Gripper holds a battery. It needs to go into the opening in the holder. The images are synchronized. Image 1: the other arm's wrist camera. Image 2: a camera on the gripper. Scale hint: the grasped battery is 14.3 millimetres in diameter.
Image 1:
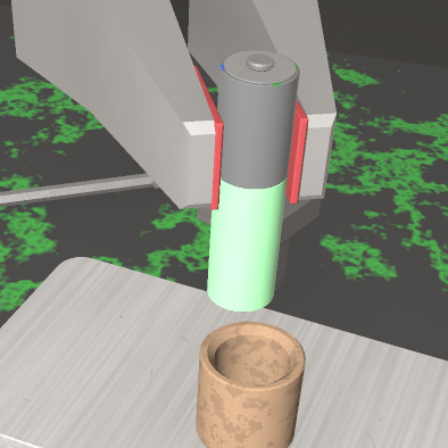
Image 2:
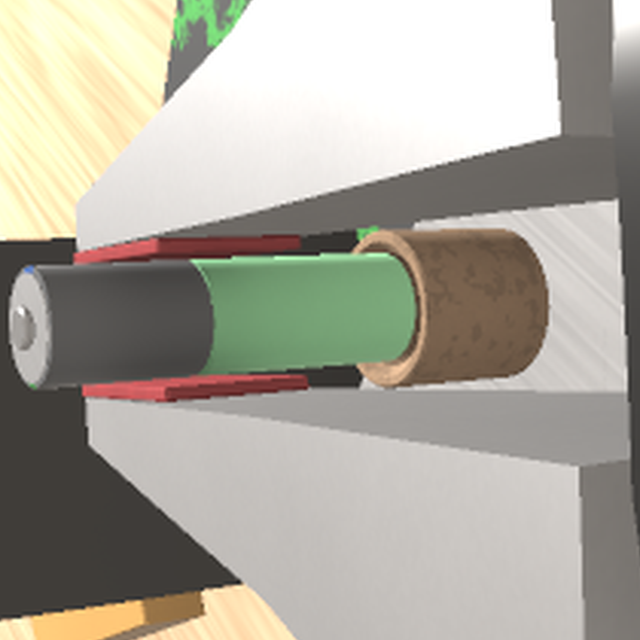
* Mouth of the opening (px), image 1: [252, 353]
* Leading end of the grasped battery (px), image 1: [240, 292]
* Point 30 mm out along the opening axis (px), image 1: [265, 233]
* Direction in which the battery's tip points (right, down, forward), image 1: [-0.06, 0.71, 0.70]
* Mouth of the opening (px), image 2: [381, 309]
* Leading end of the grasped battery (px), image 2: [386, 307]
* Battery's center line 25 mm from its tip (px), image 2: [218, 316]
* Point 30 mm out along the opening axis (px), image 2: [192, 320]
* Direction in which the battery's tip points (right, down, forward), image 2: [0.86, -0.07, 0.50]
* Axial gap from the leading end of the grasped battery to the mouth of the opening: 7.3 mm
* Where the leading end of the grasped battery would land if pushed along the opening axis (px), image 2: [430, 304]
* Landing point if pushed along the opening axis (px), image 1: [238, 319]
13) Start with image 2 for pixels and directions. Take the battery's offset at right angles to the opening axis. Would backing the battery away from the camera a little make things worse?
No
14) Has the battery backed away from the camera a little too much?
No
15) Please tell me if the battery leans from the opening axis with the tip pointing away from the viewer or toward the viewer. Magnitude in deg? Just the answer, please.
0°
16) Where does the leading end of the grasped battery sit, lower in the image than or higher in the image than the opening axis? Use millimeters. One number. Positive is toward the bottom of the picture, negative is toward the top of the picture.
-0.3
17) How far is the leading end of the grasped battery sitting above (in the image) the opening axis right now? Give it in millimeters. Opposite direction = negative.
0.3
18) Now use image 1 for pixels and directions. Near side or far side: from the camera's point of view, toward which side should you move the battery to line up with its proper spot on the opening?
Near side
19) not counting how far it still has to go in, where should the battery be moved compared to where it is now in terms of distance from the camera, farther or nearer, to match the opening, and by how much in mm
nearer, 11.2 mm
